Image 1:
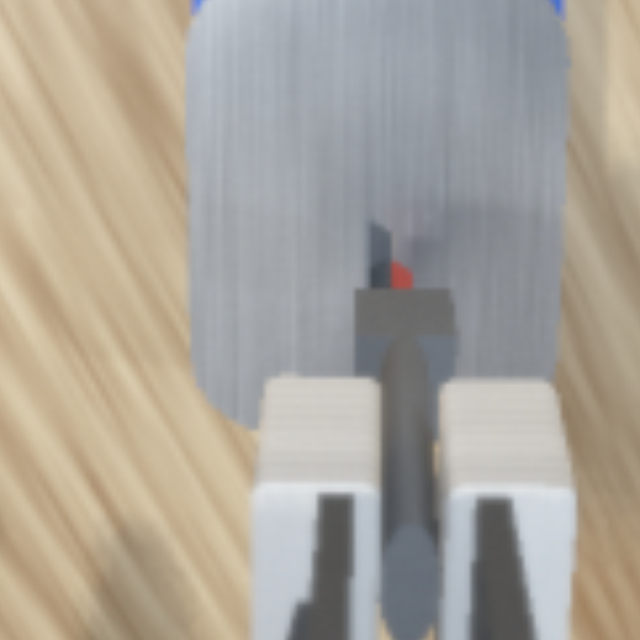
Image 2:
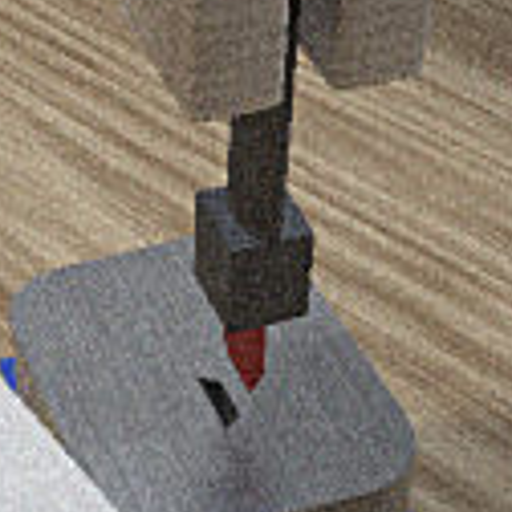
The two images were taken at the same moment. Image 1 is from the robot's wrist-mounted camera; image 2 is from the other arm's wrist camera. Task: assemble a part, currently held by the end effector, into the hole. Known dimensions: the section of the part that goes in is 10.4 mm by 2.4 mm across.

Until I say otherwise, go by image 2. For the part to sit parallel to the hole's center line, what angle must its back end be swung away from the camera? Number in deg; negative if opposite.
2
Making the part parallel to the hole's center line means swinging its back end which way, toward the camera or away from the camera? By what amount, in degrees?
Away, 2 degrees
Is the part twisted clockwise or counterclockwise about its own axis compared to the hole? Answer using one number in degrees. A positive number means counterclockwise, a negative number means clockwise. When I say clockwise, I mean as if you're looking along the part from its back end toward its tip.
0
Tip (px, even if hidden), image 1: (401, 291)
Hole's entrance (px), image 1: (379, 262)
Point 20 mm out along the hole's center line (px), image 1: (378, 317)
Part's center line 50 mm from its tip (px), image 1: (406, 479)
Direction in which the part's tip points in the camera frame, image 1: [0.02, -0.37, 0.93]
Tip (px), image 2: (244, 374)
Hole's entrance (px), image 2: (220, 399)
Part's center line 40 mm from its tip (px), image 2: (258, 137)
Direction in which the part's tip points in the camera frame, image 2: [0.08, 0.72, 0.69]
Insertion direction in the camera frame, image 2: [0.09, 0.75, 0.66]
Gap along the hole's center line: 5.5 mm
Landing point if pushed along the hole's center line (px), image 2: (243, 403)
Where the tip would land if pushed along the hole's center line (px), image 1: (400, 277)
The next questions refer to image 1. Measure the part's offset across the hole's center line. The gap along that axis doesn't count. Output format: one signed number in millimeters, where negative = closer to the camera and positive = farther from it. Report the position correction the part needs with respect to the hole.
-2.0
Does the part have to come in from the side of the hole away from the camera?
Yes
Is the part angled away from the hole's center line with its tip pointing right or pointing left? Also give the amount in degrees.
0 degrees
